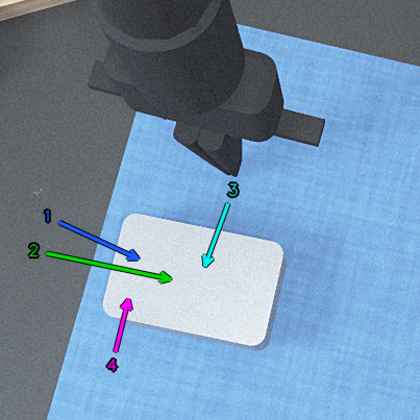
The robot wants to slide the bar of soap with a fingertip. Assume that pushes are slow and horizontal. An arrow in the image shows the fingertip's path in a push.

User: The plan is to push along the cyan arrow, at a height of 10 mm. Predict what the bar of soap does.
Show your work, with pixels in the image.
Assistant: The push goes from (227, 204) to (205, 265).
In the image, it goes mostly down.
The center of mass is at (197, 283).
The push's line passes through the center of mass.
Pushing down, through the center of mass, slides it with almost no turn.
Answer: It slides along with almost no turn.
